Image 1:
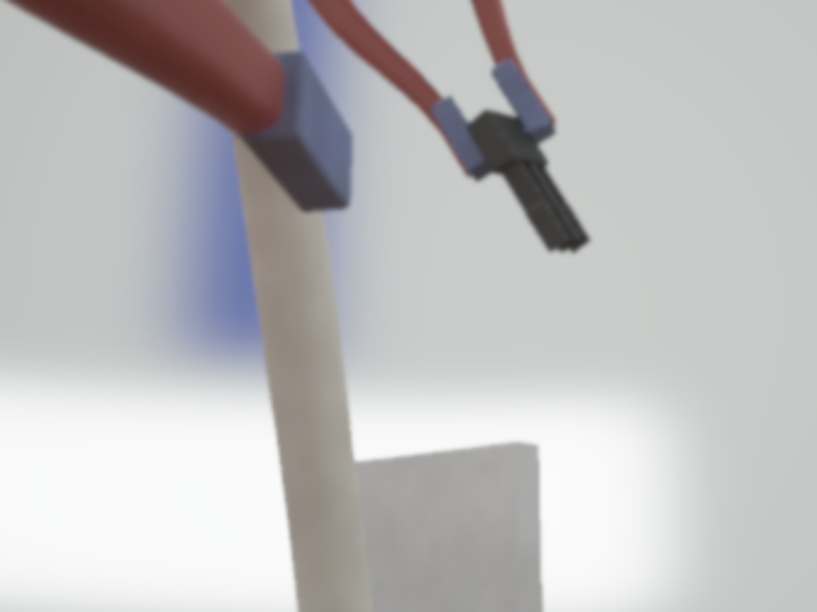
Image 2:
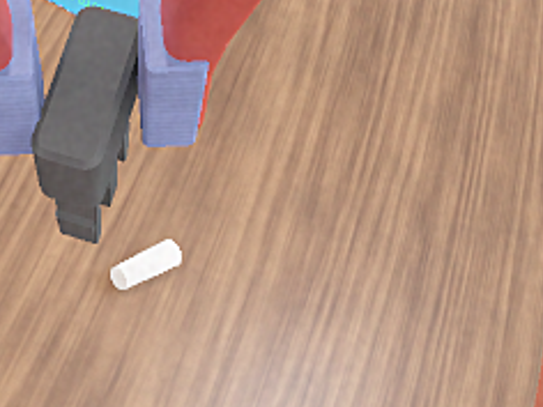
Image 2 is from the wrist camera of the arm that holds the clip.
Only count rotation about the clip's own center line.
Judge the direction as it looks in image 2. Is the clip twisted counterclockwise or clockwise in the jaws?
clockwise

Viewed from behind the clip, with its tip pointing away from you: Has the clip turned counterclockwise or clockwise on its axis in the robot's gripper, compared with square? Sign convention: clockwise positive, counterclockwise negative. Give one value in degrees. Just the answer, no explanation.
+21
